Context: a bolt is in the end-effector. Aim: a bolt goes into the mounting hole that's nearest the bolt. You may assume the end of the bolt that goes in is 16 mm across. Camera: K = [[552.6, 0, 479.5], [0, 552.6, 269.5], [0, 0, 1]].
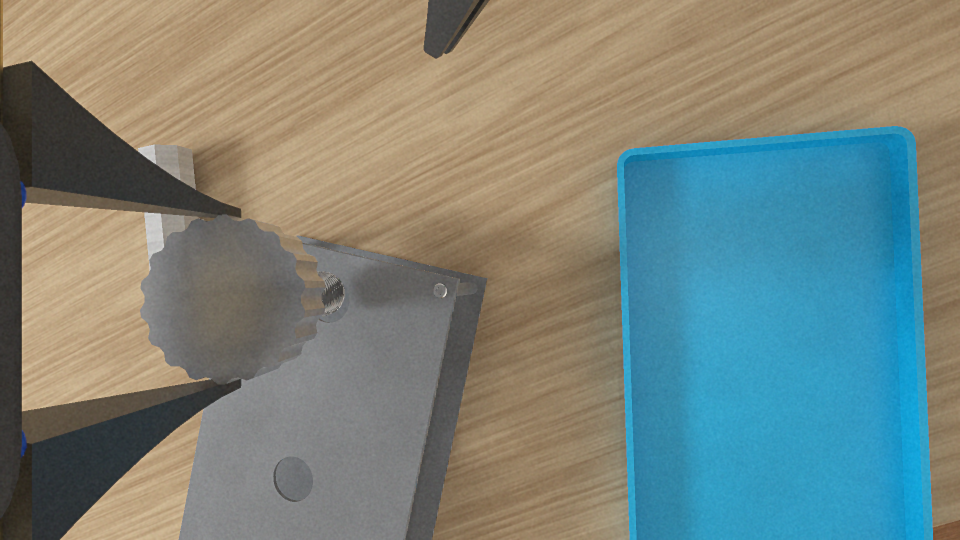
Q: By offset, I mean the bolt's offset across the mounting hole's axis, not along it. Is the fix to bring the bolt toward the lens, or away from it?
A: Away from the lens, 3 mm.
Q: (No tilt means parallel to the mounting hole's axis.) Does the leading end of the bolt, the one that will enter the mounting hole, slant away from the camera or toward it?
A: away
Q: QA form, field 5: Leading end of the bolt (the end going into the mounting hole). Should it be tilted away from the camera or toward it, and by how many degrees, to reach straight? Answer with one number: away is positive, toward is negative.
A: -12.5°
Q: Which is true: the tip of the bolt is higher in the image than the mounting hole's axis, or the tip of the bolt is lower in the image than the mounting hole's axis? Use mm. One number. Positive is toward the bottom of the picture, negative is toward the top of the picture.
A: -2
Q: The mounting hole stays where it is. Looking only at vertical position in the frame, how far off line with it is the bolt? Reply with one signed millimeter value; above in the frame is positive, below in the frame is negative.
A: +2 mm
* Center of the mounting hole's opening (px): [328, 299]
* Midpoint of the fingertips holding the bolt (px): [236, 297]
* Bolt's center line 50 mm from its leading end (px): [263, 296]
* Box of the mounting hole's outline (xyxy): [308, 277, 349, 322]
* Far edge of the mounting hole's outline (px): [308, 301]
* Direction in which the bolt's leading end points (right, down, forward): [0.04, 0.02, 1.00]
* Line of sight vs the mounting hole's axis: 30.0°
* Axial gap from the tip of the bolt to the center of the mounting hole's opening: 8 mm
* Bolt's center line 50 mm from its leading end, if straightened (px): [226, 299]
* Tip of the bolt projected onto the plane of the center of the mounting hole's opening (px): [334, 292]
